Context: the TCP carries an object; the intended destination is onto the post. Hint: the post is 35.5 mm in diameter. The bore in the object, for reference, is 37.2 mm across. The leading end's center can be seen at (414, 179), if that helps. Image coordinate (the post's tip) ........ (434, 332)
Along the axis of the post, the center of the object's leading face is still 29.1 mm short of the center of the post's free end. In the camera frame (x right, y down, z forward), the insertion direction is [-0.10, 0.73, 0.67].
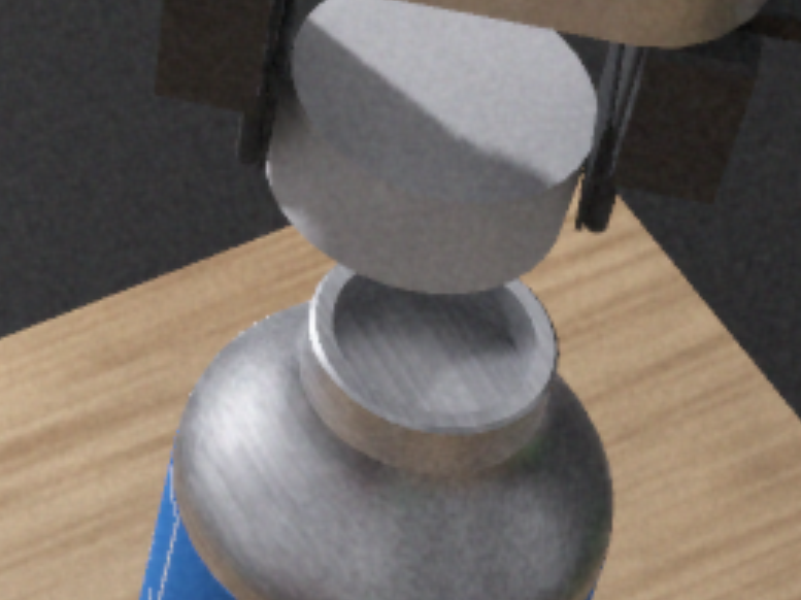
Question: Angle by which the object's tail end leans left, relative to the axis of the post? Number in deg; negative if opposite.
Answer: -2.4

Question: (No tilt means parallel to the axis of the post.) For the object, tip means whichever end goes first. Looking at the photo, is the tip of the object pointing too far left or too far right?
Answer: It's pointing too far left.
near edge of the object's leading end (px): (384, 285)
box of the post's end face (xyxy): [315, 240, 553, 427]
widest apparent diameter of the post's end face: 245 px
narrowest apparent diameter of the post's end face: 179 px
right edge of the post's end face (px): (553, 365)
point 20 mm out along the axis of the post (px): (461, 237)
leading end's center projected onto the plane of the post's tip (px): (377, 317)
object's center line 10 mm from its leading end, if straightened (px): (427, 129)
